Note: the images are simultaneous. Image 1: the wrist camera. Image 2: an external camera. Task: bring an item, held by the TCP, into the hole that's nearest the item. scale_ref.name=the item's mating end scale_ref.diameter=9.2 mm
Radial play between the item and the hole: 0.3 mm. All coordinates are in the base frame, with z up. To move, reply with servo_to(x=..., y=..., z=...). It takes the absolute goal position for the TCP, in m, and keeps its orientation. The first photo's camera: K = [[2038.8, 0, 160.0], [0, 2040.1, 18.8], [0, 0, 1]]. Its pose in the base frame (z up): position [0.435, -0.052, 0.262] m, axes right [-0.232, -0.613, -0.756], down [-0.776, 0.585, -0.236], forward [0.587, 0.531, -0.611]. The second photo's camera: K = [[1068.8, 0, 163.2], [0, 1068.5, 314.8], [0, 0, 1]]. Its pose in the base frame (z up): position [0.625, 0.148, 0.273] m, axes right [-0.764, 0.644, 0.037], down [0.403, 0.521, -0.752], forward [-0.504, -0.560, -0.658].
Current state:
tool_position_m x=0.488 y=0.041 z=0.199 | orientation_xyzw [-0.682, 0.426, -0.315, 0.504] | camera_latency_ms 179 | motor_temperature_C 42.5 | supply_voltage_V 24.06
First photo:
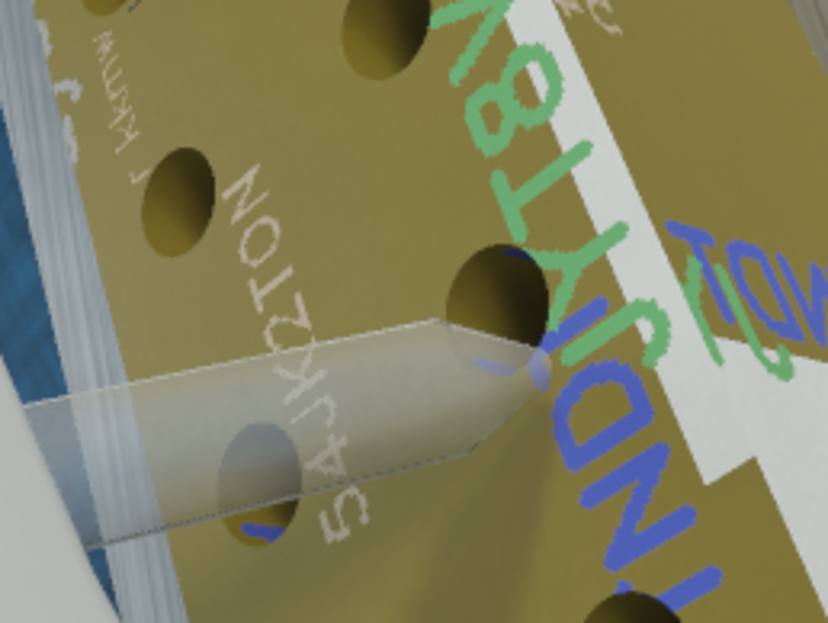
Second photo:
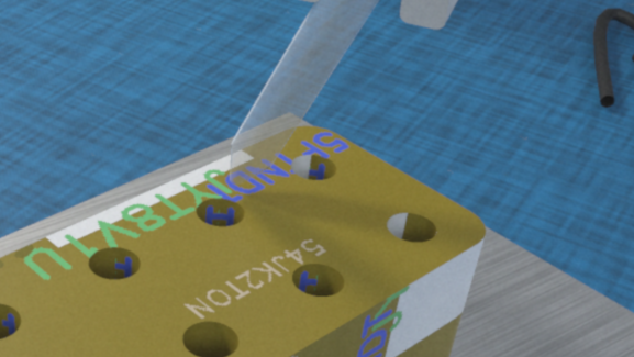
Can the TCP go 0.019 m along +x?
servo_to(x=0.507, y=0.041, z=0.199)

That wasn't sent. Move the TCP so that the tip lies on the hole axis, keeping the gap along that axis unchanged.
servo_to(x=0.495, y=0.045, z=0.199)

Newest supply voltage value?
24.06 V
